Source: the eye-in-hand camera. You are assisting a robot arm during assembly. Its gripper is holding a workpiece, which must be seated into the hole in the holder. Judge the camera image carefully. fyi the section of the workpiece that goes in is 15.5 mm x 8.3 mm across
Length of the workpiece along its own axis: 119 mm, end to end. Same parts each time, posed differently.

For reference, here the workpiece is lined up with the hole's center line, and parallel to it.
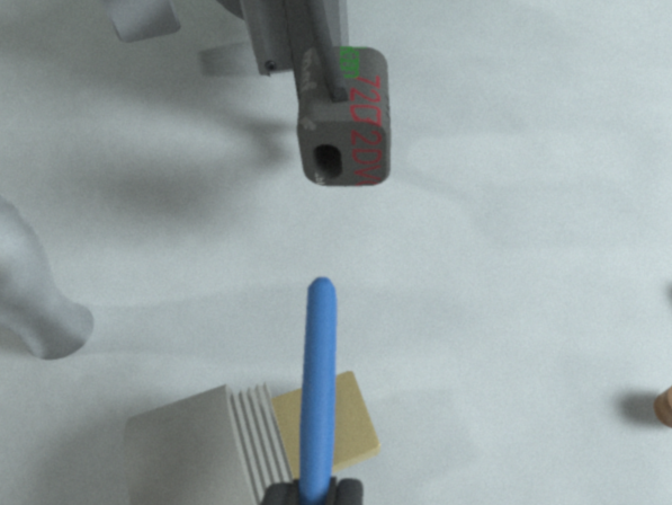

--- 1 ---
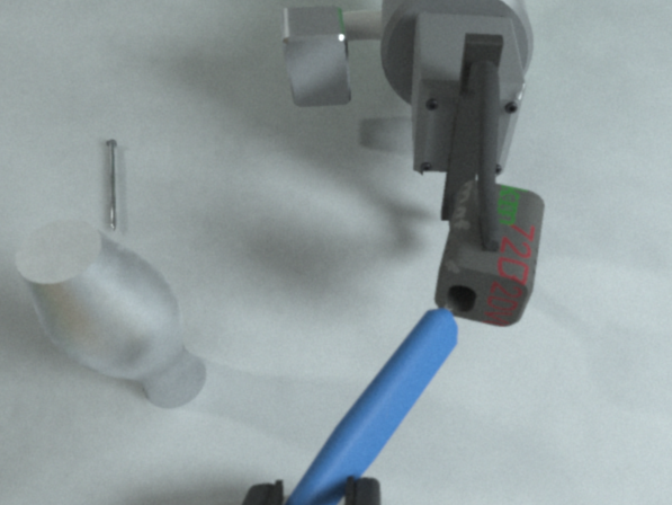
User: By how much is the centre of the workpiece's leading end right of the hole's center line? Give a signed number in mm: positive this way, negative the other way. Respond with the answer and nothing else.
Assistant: -2.5
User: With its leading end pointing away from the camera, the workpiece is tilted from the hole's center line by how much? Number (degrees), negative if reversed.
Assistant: 1
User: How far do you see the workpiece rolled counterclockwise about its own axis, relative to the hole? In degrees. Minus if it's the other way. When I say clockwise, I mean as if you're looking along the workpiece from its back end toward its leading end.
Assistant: 32
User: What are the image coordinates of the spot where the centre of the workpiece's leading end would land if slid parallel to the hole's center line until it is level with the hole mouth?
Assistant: x=460, y=270

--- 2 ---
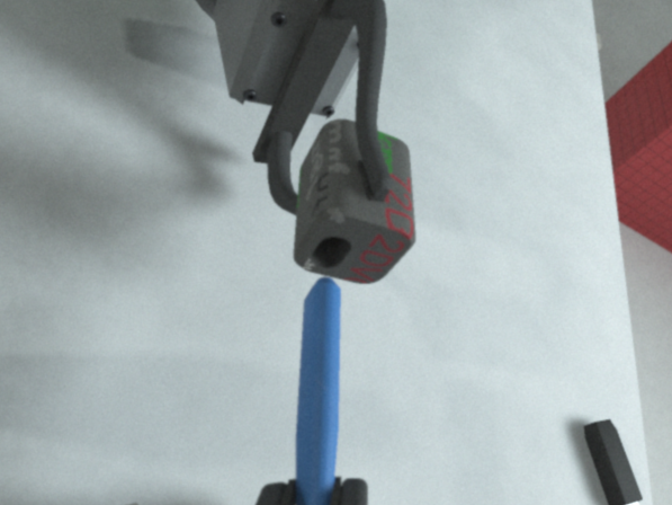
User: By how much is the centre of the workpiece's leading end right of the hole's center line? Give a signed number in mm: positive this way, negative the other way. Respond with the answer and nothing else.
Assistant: -2.1
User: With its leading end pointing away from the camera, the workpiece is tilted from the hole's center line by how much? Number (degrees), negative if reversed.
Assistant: 0
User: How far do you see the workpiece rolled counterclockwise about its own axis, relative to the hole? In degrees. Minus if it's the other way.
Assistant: -1
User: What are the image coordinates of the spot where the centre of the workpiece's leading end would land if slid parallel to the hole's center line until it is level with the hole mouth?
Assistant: x=323, y=261

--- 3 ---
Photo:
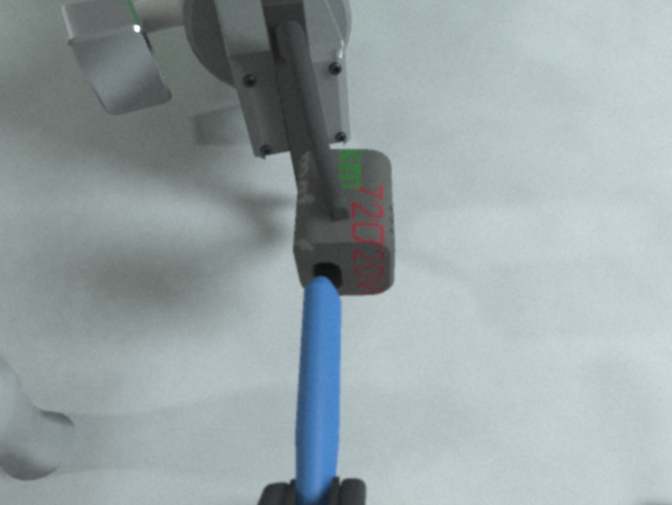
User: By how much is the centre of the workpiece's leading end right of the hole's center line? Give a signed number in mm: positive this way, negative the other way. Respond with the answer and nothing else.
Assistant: -0.9
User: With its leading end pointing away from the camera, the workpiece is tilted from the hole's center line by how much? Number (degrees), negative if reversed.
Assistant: 0
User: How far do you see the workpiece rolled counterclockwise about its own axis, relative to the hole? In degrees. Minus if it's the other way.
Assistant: 19
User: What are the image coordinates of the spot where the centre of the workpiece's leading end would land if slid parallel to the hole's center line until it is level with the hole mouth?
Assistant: x=324, y=259

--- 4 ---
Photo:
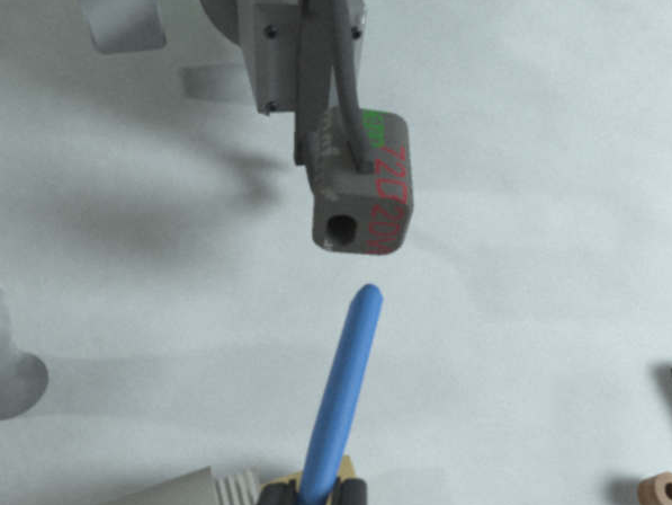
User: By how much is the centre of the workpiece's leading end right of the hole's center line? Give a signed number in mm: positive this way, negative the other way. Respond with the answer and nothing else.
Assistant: 9.0
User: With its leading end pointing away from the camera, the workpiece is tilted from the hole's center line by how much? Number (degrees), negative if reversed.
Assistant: 1
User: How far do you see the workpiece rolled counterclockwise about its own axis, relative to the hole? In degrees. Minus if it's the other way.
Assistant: -11
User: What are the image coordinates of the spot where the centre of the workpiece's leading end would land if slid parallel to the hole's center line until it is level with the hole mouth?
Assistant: x=368, y=227

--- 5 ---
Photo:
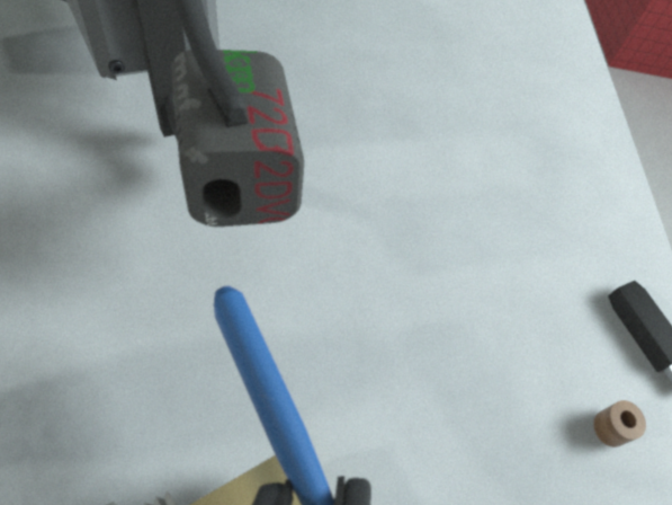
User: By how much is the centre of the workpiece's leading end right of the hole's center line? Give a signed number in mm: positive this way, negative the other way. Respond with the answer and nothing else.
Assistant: -2.8
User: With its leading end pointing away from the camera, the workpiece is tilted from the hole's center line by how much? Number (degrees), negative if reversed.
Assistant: -1
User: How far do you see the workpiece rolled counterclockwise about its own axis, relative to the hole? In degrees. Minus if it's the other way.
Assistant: -2
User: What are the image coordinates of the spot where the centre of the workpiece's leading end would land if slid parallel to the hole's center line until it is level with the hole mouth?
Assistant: x=216, y=233

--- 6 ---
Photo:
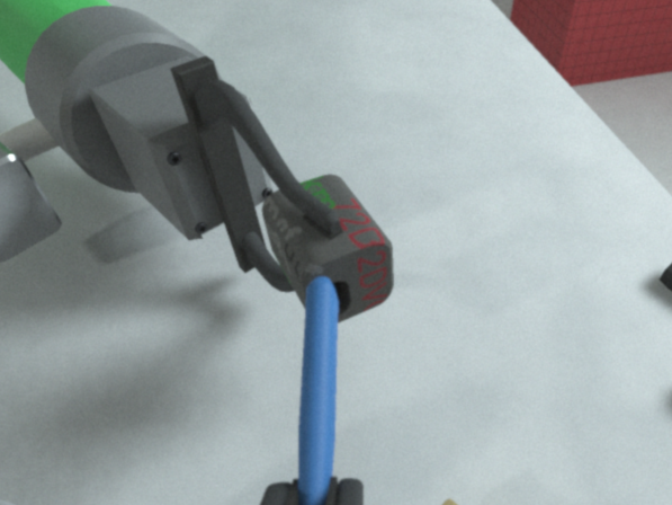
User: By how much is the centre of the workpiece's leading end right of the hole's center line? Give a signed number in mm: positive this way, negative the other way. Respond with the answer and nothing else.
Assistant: -1.1
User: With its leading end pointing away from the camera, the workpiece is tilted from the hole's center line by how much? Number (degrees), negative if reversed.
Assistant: -3
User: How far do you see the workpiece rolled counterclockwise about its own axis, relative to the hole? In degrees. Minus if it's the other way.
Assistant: 4
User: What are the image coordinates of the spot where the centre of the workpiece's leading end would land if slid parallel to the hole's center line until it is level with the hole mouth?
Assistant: x=317, y=276

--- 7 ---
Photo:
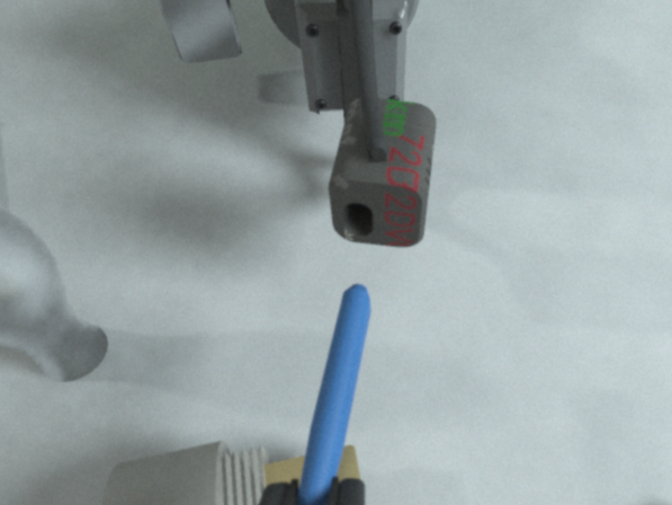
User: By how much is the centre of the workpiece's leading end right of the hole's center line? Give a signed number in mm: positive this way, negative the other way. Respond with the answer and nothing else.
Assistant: 4.8
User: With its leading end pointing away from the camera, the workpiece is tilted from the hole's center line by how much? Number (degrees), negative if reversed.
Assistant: 2
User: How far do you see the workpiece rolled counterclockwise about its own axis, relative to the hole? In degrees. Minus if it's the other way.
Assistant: 3
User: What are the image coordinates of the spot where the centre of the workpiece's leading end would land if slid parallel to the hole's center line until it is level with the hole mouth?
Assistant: x=371, y=226
